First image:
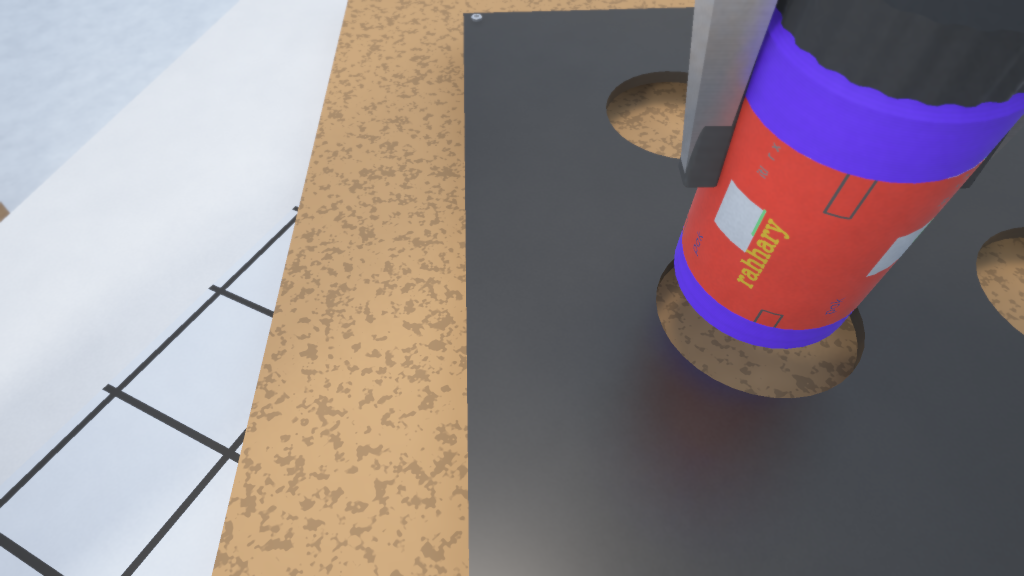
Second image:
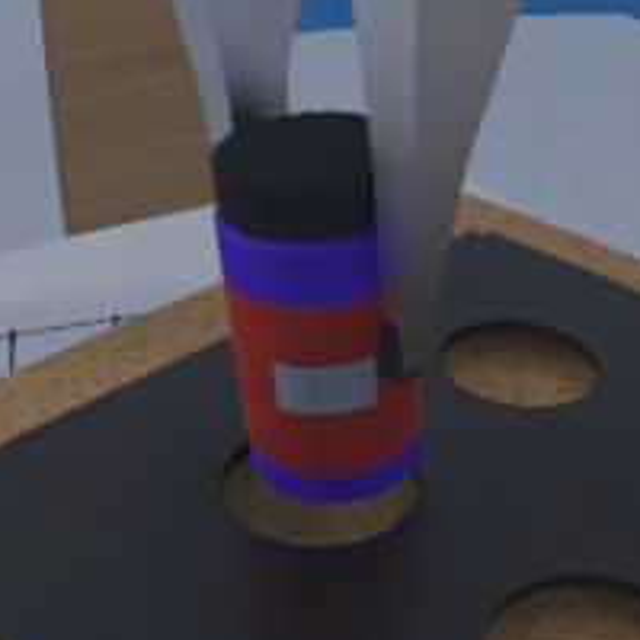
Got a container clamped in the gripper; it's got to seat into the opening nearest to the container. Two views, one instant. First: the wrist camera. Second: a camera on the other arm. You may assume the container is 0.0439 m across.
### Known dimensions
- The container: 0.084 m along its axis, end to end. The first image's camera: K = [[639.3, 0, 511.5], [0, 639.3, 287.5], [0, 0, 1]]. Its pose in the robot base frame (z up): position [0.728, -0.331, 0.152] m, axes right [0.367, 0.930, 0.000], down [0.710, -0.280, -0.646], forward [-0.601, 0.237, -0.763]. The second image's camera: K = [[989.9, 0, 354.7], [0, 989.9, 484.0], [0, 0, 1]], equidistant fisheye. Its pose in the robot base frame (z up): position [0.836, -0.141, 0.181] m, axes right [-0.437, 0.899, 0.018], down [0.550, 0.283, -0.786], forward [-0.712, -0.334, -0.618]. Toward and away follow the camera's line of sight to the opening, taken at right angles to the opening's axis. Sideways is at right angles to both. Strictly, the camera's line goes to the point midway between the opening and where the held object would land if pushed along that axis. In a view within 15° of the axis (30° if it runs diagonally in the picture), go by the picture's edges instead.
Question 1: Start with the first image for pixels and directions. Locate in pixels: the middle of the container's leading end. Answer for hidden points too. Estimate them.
(759, 276)
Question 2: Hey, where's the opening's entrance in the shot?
(757, 310)
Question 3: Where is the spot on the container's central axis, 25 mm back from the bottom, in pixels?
(796, 212)
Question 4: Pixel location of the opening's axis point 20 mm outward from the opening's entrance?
(783, 256)
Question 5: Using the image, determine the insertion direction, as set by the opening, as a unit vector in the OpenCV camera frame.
[0.00, 0.65, 0.76]
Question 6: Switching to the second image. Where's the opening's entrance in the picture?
(320, 479)
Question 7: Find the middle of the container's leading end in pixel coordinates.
(337, 450)
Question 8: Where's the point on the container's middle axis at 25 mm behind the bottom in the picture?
(329, 372)
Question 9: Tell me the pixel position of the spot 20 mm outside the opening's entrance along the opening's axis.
(319, 415)
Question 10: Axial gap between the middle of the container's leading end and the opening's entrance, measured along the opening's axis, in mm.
6.3 mm
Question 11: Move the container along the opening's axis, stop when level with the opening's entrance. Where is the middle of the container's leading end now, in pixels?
(337, 469)
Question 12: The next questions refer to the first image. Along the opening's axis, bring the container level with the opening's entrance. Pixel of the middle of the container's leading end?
(752, 292)
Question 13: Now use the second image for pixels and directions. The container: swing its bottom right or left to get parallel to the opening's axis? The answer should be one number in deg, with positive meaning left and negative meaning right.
5
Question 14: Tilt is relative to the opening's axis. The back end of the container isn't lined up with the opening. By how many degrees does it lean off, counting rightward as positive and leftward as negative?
-5°
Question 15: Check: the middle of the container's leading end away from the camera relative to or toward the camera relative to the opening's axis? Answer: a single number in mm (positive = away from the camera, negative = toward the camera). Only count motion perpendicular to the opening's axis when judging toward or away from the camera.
4.0
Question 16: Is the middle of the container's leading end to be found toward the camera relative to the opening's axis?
No
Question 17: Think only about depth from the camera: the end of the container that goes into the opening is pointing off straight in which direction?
Away from the camera
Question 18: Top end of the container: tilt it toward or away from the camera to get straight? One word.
away
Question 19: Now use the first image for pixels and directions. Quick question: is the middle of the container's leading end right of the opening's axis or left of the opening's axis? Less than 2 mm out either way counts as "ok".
Left
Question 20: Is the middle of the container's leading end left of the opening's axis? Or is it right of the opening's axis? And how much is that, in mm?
3.1 mm left
